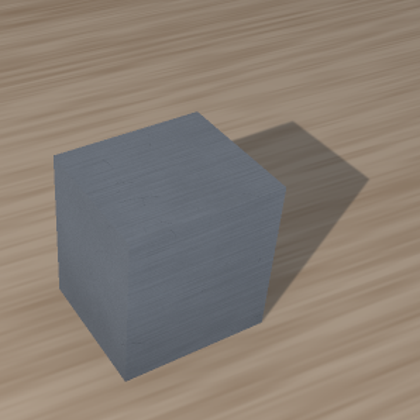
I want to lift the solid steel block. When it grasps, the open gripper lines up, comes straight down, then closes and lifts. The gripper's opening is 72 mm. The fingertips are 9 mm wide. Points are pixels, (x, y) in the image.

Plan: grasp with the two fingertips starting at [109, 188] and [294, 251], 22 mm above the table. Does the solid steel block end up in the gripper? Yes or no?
No
